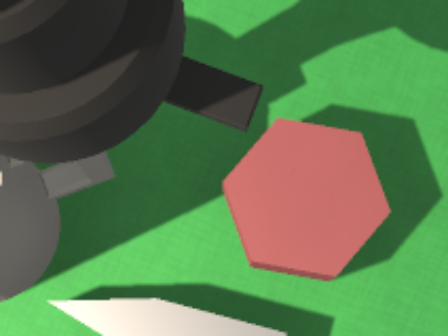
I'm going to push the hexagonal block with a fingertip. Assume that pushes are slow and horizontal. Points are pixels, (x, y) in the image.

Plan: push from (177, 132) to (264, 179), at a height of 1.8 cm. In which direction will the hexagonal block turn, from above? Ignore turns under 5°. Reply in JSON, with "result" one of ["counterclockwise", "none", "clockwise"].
{"result": "none"}
